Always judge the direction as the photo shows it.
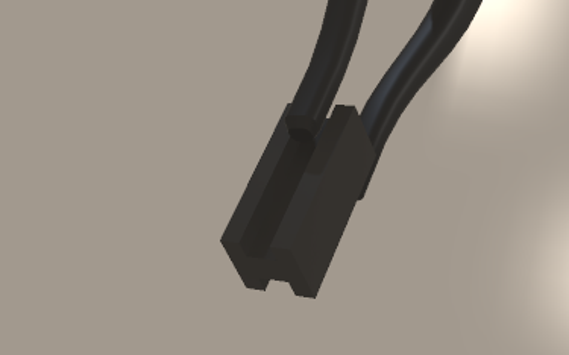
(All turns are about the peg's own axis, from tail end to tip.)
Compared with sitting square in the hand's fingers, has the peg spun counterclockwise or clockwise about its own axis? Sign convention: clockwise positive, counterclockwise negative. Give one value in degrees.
+7.0
